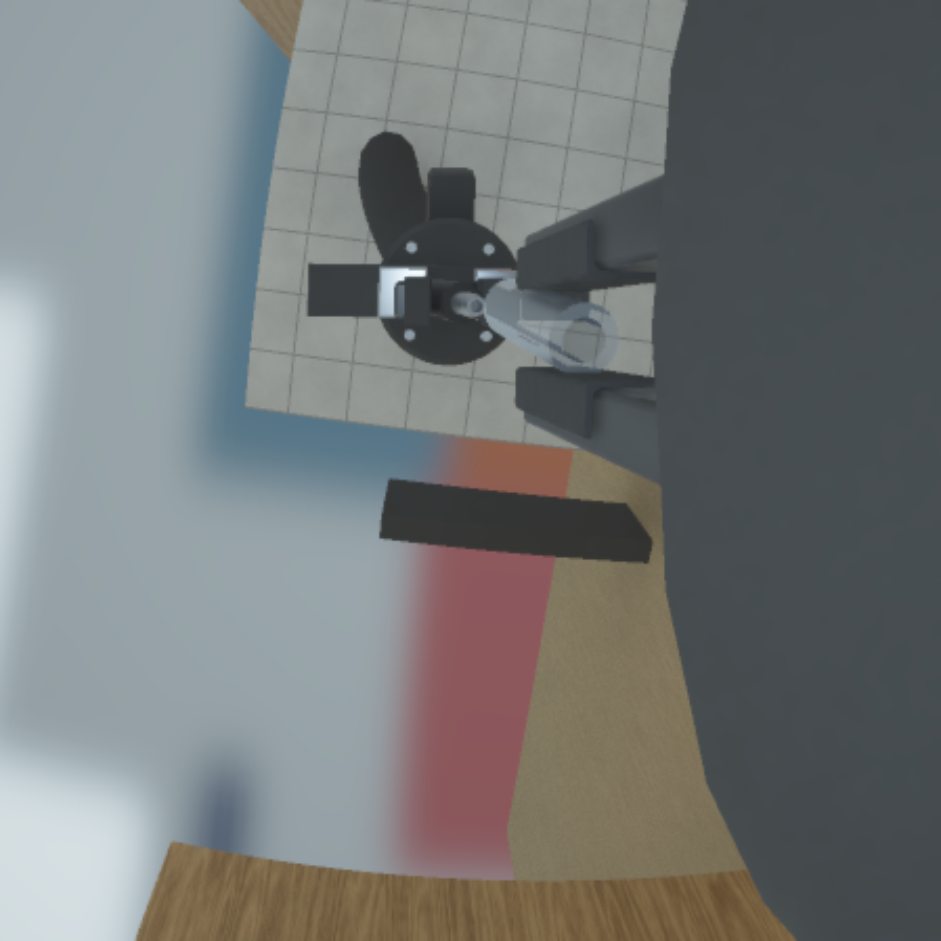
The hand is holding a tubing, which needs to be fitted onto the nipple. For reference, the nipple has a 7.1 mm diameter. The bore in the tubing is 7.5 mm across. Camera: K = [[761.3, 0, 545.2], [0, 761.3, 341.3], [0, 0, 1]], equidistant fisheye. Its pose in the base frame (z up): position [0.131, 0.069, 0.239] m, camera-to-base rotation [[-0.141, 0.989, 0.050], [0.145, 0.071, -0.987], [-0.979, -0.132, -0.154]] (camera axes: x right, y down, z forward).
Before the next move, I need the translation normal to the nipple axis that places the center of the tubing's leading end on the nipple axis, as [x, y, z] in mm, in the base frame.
[1.7, -0.7, -4.5]
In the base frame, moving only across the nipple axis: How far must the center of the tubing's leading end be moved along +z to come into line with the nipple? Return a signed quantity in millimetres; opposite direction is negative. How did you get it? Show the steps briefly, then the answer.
Move right ≈ 4.3 mm, along [-0.15, -0.16, -0.98]
Move down in the image ≈ 2.3 mm, along [0.99, -0.02, -0.15]
z: 4.3 × -0.98 + 2.3 × -0.15 = -4.6 mm
Answer: -4.6
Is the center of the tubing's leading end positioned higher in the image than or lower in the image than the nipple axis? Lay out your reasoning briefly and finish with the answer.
Leading end at (511, 307), nipple at (476, 306)
Gap along the axis ≈ 54.3 mm
Pushed straight on, it lands at (461, 298)
Its miss has a component of 8.4 px up in the image
Scale that way ≈ 3.58 px/mm
Offset = 8.4 / 3.58 = 2.3 mm
Answer: higher
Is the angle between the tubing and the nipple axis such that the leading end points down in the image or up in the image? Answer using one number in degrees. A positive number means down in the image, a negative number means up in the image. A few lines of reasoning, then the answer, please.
Leading end at (511, 307)
30 mm back along its center line: (562, 330)
If it were straight, that would be at (556, 315)
The difference has a component of 14.8 px down in the image
At about 5.79 px/mm, that's 14.8 / 5.79 = 2.6 mm
Its rear end leans asin(2.6 / 30) = 5° that way, so its leading end points up in the image
Answer: -5
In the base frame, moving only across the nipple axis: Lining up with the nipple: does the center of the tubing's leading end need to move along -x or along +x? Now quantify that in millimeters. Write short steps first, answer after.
Move right ≈ 4.3 mm, along [-0.15, -0.16, -0.98]
Move down in the image ≈ 2.3 mm, along [0.99, -0.02, -0.15]
x: 4.3 × -0.15 + 2.3 × 0.99 = 1.6 mm
Answer: +x, 1.6 mm
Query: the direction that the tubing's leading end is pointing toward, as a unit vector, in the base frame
[-0.08, -0.98, 0.21]
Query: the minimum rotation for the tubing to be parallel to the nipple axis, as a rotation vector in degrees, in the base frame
[3, 1, 4]
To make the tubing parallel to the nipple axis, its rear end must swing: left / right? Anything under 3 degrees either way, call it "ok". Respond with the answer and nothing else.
ok
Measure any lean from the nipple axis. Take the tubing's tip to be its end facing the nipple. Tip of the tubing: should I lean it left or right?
Right.
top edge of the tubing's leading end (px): (512, 278)
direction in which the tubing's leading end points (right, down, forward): [-0.33, -0.17, 0.93]
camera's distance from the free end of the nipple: 21.4 cm
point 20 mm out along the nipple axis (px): (493, 309)
